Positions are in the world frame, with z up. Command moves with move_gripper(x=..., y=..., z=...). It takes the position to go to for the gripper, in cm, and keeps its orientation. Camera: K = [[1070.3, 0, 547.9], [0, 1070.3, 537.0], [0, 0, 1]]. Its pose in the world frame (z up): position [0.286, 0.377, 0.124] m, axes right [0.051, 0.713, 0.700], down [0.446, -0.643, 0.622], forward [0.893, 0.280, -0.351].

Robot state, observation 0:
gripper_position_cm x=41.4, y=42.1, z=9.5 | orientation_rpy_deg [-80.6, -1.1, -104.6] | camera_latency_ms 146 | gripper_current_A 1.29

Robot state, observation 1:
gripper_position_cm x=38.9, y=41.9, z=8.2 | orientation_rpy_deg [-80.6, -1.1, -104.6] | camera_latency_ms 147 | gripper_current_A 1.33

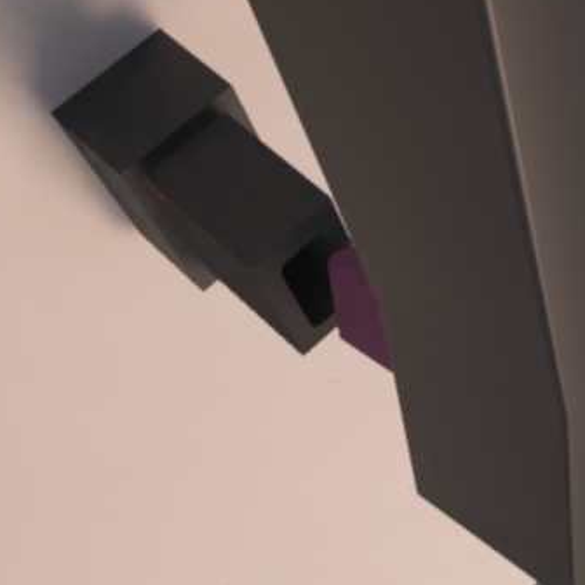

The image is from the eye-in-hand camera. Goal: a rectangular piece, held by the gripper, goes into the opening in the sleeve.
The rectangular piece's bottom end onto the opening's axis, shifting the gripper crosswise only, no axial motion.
move_gripper(x=38.8, y=41.7, z=8.2)

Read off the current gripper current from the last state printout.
1.33 A

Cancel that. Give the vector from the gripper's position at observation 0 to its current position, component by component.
x=-2.5, y=-0.2, z=-1.3
